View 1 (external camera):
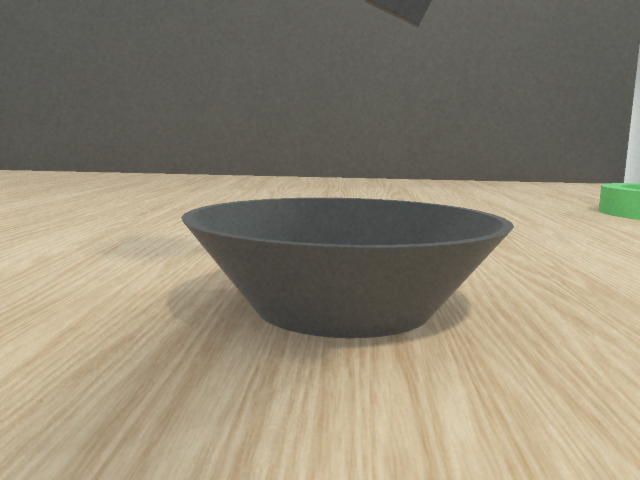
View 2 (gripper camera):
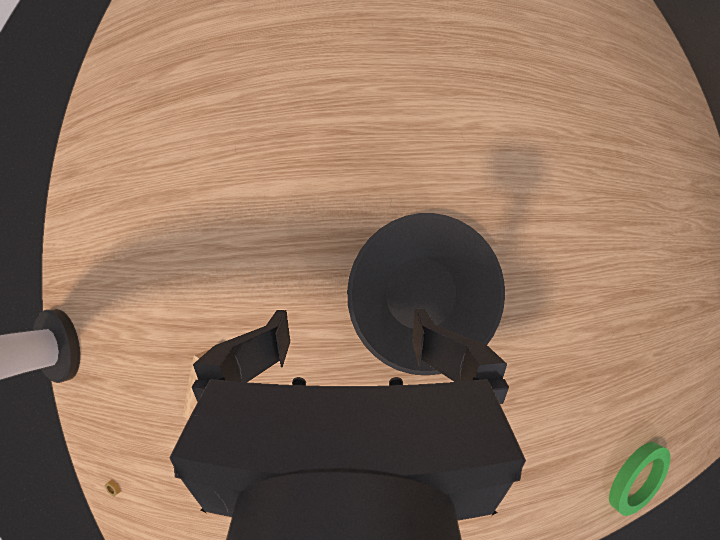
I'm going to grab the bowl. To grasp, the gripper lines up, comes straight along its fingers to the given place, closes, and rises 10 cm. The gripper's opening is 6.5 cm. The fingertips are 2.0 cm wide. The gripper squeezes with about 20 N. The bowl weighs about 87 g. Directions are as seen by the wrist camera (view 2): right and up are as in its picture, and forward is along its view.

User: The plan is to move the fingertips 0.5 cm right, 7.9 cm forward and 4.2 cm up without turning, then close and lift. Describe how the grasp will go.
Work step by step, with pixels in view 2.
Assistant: Open fingertips: (317, 254) and (402, 253)
Their height above the table: 3.1 cm
Way in: clear.
The fingers overlap it by 1.2 cm from their tips.
Width at the pads: 1.7 cm
Once gripped, the pads press on it about 30° from head-on.
Weight: about 87 g
Center of mass: (424, 294)
That's more twist than the pads can resist.
Answer: It swings in the fingers, since they grip too far from its center of mass.
